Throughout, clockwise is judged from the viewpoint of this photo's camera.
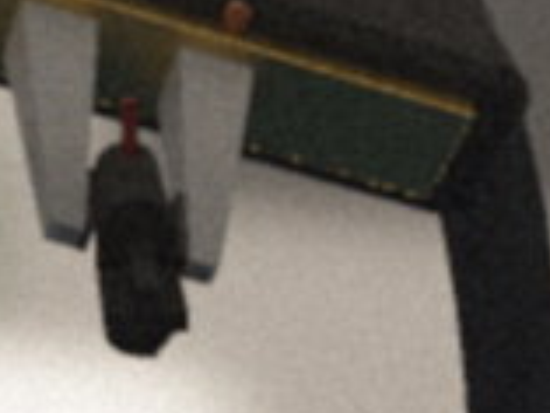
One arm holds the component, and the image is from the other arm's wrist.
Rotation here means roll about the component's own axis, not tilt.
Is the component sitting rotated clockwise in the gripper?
no
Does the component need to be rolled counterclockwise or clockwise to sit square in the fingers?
clockwise
